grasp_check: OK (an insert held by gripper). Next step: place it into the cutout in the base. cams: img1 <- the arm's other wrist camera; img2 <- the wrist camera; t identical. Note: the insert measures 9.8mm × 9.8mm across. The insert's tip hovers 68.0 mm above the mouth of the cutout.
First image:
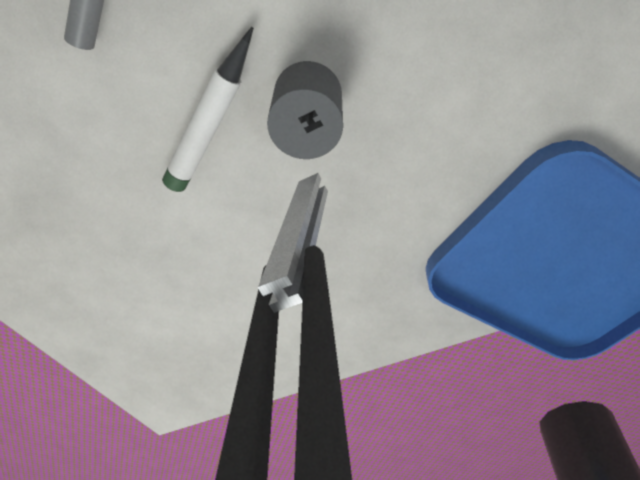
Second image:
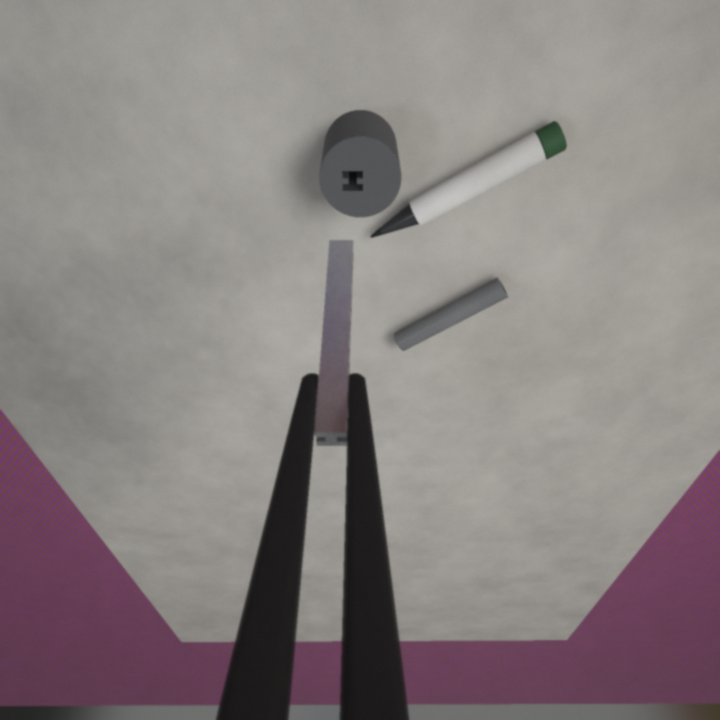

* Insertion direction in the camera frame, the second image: [0.00, -0.68, 0.73]
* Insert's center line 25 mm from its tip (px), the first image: (306, 209)
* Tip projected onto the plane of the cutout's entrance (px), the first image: (316, 118)
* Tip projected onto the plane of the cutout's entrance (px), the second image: (345, 181)
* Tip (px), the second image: (341, 249)
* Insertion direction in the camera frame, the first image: [0.02, -0.63, 0.78]

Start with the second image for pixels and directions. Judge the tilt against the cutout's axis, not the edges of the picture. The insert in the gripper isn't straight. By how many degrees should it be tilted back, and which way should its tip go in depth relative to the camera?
12.4°, tip away from the camera

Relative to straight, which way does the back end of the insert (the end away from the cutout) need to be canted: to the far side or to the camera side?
Camera side
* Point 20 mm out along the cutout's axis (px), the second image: (352, 198)
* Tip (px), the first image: (313, 186)
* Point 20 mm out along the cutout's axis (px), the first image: (309, 138)
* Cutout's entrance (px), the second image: (352, 181)
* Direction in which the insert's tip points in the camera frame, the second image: [0.02, -0.82, 0.57]
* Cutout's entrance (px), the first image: (310, 121)

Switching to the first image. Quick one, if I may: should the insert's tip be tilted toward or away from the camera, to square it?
Toward
